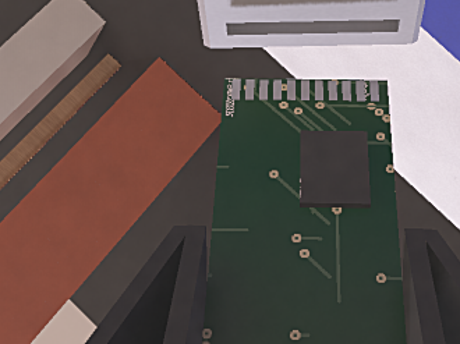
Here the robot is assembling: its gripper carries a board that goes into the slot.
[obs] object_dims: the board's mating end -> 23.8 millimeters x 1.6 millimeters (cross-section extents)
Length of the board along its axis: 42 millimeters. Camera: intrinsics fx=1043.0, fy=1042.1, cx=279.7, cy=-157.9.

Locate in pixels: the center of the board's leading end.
x=305, y=81

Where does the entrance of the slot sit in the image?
x=312, y=27

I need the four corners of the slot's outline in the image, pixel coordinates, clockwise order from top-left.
x=225, y=23, x=400, y=19, x=398, y=31, x=227, y=35

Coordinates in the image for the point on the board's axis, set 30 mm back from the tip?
x=304, y=273

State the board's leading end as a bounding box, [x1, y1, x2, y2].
[224, 77, 387, 86]

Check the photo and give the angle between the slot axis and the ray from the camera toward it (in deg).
62 degrees

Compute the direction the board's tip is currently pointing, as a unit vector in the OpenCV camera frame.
[0.02, -0.61, 0.79]

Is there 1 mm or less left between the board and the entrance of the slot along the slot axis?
no

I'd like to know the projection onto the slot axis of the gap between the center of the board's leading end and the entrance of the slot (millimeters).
8.6 mm

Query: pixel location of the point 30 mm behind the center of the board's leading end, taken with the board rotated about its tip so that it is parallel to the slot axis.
x=312, y=297

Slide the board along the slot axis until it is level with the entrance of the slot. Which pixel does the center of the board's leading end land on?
x=303, y=29

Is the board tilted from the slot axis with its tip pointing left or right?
right

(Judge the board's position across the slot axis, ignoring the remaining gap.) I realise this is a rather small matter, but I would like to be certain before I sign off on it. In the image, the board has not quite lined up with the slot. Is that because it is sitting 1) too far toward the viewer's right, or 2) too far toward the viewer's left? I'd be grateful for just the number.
2

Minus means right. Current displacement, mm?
1.3 mm

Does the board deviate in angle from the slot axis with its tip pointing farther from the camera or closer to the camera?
farther

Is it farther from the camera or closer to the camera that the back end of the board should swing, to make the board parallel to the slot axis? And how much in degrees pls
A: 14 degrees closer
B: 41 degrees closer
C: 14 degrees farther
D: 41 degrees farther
C
